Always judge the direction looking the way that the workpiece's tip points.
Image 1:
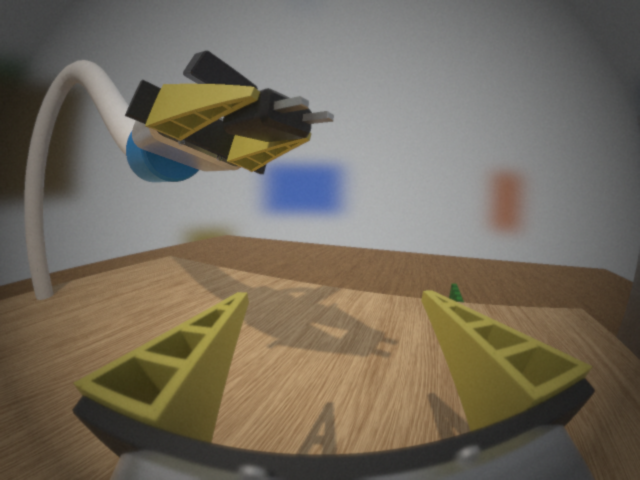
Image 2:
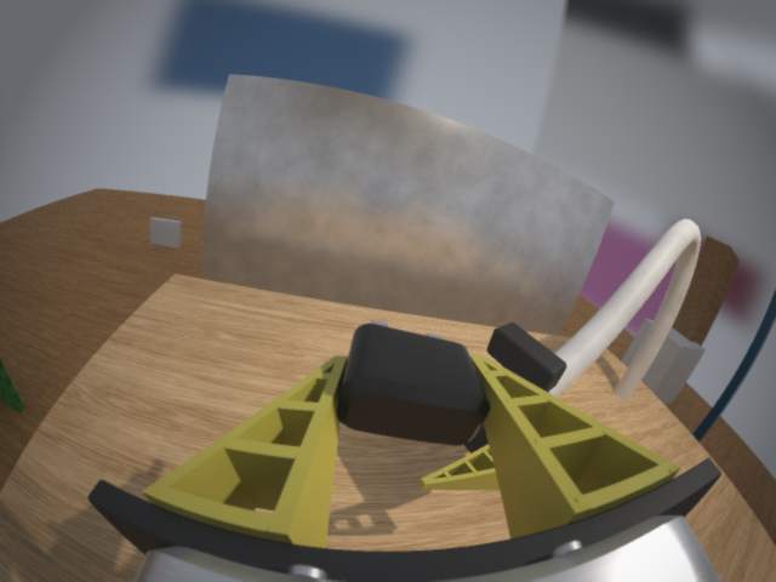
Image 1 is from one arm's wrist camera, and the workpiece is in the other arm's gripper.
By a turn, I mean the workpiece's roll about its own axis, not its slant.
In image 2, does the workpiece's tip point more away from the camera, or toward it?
away
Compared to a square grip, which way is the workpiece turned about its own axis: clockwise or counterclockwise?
clockwise
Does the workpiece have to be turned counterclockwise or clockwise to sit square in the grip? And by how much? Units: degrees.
counterclockwise, 14.6 degrees
